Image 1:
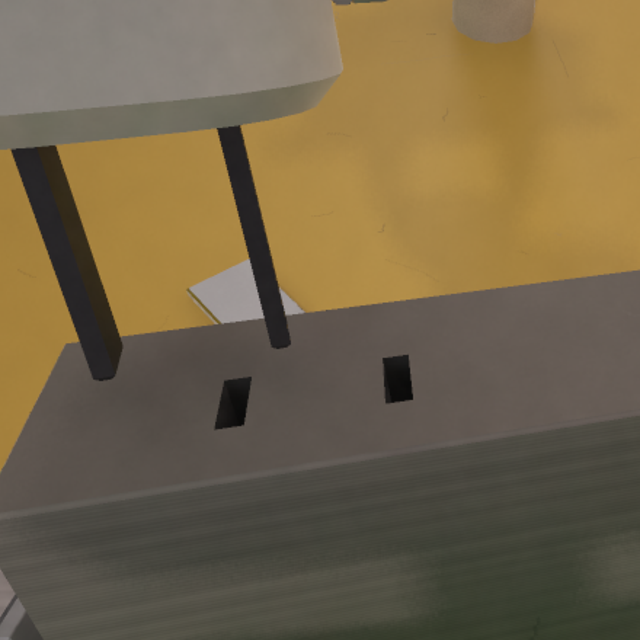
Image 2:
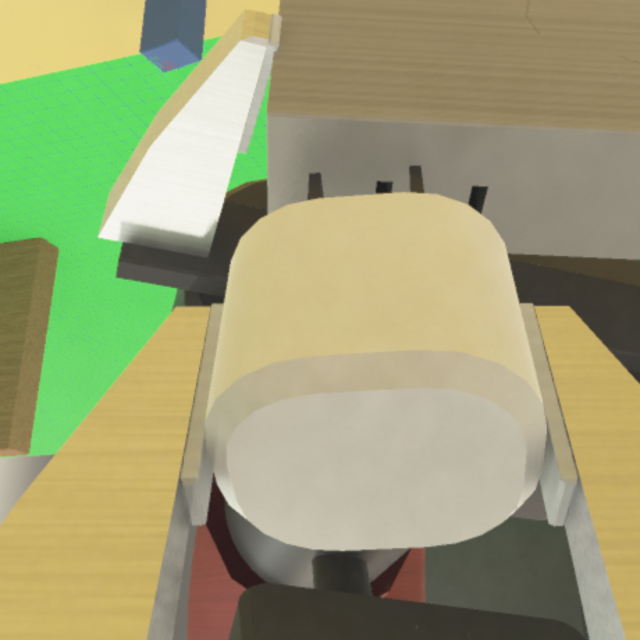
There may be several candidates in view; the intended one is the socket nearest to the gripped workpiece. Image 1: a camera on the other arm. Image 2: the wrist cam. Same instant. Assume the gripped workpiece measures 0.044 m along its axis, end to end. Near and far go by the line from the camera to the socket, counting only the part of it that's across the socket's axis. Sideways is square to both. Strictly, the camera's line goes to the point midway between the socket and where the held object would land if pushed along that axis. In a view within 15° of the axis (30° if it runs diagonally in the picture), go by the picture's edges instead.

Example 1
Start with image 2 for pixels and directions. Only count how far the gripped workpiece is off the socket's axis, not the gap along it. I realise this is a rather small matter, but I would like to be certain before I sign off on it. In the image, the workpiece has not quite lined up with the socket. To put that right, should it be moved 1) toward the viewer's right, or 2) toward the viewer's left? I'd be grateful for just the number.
1
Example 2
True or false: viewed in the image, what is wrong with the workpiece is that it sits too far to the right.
False
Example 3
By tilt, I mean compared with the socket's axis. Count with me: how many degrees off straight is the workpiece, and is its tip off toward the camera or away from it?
8.4 degrees, away from the camera.
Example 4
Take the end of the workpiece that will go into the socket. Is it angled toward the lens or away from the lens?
Away from the lens
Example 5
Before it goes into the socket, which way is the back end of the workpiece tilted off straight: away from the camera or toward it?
The back end is tilted 8.4° toward the camera.
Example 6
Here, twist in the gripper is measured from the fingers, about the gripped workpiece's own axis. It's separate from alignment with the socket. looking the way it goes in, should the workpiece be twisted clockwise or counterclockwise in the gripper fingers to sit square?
clockwise
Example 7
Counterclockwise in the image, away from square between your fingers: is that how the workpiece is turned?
Yes
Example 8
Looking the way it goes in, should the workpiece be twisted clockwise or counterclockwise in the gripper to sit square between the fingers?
It should be twisted clockwise in the gripper.
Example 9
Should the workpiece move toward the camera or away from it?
away
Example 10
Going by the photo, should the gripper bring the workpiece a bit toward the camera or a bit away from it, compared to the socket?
A bit away from the camera, 5.7 mm.
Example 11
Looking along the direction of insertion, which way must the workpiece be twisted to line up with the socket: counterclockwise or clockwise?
clockwise
